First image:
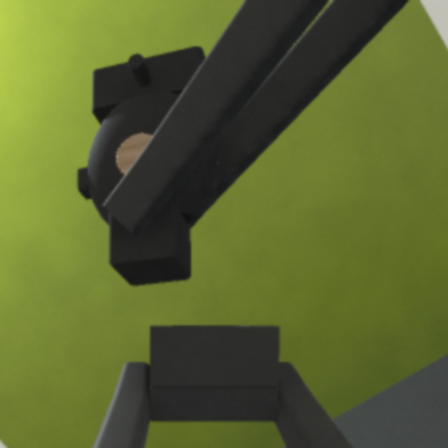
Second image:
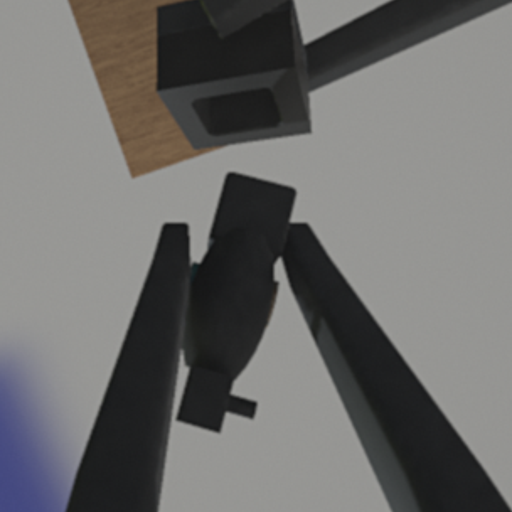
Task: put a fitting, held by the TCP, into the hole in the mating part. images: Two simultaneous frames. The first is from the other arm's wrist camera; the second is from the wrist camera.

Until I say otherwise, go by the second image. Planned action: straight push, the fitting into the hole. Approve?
No. Tilt the fitting's tail end 16 degrees right and 4 degrees to the near side, pivoting on its tip. Roll it 18 degrees counterclockwise, as seen from its tail end. Shift the fitting 4.2 mm left and 15.2 mm to the near side. Then slide it straight in.

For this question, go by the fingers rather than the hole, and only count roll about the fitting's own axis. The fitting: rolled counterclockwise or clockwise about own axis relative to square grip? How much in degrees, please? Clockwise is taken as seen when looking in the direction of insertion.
Counterclockwise, 1 degree

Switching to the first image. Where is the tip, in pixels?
(151, 272)

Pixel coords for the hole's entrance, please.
(208, 325)

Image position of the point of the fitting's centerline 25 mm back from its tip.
(150, 186)

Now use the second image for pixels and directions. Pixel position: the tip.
(258, 189)

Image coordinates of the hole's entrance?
(238, 113)

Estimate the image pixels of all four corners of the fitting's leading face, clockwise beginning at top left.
(228, 170), (297, 188), (286, 207), (224, 191)

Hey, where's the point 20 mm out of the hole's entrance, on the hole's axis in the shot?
(241, 188)

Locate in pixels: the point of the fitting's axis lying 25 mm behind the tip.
(234, 280)

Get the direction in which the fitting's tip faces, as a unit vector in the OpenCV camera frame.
[0.27, -0.94, 0.21]

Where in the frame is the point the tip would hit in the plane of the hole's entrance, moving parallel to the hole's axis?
(256, 140)

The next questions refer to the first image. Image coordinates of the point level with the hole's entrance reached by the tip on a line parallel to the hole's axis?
(151, 325)

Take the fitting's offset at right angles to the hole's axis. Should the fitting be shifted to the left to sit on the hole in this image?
No

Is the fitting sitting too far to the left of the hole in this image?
Yes
